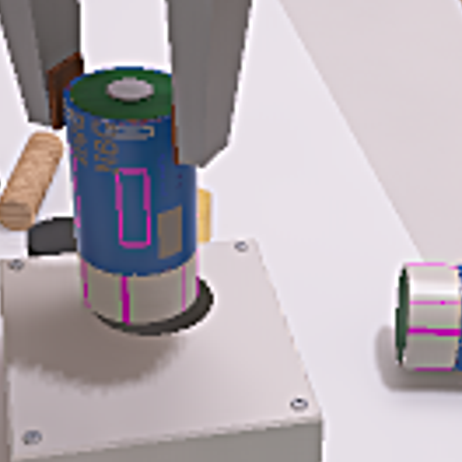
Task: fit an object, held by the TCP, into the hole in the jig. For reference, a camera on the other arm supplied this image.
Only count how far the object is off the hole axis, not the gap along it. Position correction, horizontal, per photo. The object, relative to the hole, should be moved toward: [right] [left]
Right
